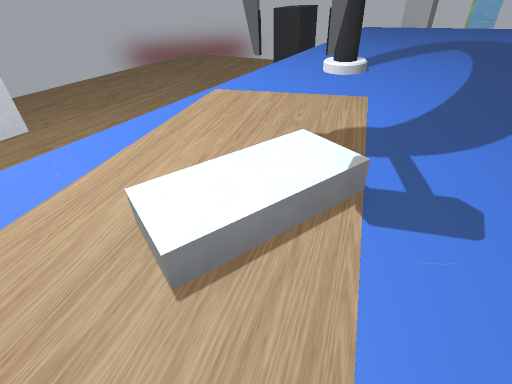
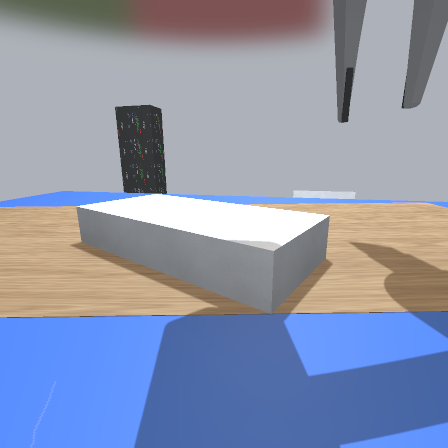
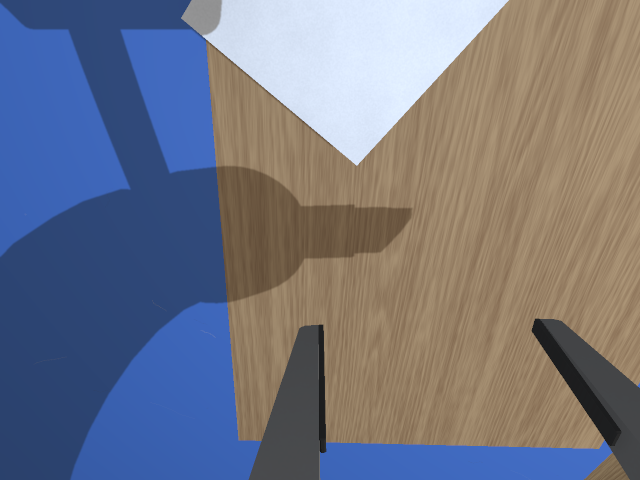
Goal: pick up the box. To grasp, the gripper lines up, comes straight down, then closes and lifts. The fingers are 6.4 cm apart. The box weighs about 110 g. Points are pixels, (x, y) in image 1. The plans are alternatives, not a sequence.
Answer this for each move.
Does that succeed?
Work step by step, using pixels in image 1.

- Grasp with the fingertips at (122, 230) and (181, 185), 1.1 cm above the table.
Way in: clear.
The fingers overlap it by 2.0 cm from their tips.
They meet a corner or a slope.
That's too steep for friction to hold.
Answer: No.

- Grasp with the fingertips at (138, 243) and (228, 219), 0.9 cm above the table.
Way in: a finger hits the box at (226, 194).
Answer: No.
